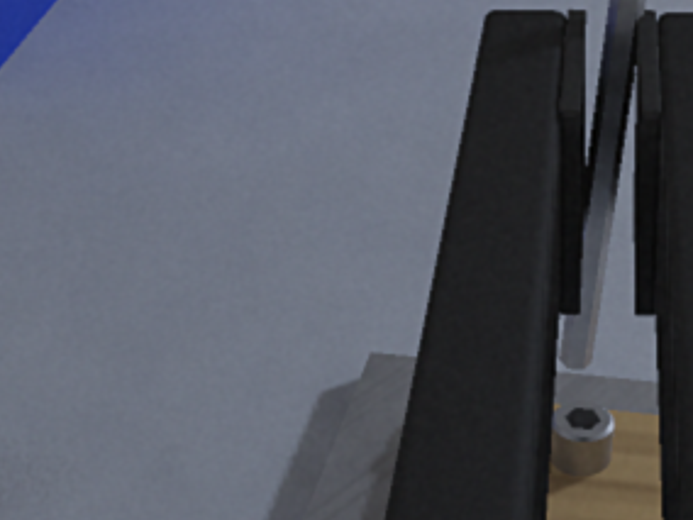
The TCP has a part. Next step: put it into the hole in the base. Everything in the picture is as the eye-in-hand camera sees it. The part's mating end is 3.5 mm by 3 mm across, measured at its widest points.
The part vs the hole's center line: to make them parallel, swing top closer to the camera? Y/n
yes
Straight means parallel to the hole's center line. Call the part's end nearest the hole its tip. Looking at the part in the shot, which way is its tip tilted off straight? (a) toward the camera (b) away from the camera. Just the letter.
a
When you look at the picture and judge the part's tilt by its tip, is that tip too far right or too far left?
The tip is too far left.
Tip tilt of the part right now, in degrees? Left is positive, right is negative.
+4°
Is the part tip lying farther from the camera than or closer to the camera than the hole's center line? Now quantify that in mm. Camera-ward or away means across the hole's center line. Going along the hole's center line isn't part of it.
closer, 3 mm
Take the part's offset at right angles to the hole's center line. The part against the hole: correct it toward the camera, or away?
away
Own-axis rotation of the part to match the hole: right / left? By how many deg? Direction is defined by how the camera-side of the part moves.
Unclear from this view: somewhere between 18° left and 11° right. I'd look again from closer, or from another side.
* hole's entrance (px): [582, 418]
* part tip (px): [575, 362]
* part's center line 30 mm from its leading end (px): [612, 103]
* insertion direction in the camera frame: [-0.07, 0.90, 0.44]
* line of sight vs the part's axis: 57°
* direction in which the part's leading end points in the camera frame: [-0.13, 0.91, 0.38]
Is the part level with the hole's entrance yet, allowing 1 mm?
no
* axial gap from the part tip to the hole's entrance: 9 mm
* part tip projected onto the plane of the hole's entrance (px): [570, 433]
